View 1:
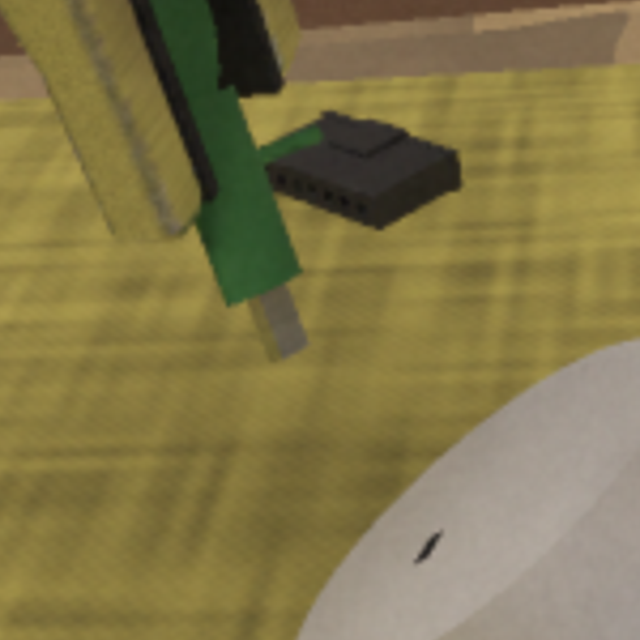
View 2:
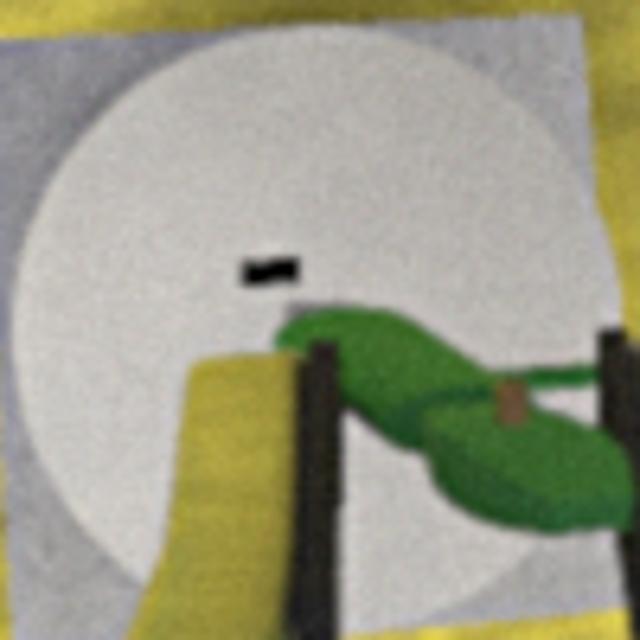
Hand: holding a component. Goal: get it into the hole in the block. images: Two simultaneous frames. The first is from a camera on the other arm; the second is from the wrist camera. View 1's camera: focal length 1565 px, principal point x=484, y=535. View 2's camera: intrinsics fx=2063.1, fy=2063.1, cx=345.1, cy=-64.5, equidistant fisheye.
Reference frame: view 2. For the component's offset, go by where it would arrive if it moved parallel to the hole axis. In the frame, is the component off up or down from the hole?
down
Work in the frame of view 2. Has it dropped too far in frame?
Yes
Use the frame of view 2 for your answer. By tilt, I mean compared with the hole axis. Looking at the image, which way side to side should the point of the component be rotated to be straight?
Right
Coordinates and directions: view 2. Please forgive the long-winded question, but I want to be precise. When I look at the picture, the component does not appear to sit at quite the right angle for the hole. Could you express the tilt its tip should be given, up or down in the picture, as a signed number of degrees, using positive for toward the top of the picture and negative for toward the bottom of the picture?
-16°
